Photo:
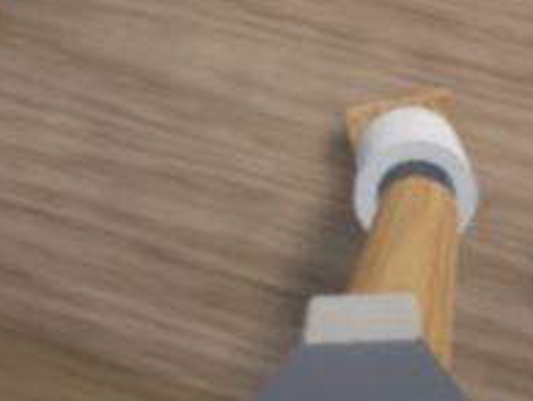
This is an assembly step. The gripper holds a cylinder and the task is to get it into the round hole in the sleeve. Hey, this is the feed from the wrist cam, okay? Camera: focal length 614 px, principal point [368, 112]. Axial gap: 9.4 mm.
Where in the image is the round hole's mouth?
[415, 197]
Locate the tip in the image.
[417, 215]
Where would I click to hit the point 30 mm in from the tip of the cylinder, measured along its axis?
[404, 279]
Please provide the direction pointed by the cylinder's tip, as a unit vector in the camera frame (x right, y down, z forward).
[0.17, -0.29, 0.94]
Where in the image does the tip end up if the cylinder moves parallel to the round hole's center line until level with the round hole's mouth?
[415, 201]
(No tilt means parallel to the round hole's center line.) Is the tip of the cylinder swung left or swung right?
It's swung right.
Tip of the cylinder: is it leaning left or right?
Right.
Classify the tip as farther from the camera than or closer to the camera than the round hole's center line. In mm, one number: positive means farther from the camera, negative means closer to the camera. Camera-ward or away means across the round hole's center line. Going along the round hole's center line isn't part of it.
1.0
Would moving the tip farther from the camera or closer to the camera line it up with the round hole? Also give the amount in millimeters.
Closer, 1.0 mm
